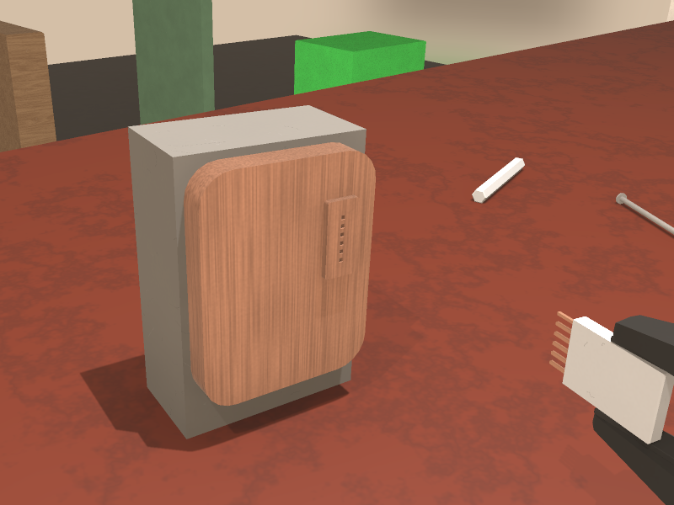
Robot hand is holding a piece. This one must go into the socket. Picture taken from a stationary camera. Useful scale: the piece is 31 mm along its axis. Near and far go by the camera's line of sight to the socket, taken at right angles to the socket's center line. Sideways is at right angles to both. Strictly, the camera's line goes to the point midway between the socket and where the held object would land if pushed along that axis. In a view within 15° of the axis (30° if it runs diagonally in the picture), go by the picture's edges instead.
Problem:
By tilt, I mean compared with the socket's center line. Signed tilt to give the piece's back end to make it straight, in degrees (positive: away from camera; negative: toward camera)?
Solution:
+6.9°
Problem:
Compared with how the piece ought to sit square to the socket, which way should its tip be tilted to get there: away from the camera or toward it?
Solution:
Toward it
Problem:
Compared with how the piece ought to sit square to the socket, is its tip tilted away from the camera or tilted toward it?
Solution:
Away from the camera
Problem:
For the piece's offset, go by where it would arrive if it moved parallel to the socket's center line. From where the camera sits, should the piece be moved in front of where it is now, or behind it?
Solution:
in front
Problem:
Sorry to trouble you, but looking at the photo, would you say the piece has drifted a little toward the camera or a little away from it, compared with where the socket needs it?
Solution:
away
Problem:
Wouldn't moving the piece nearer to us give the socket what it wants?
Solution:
Yes
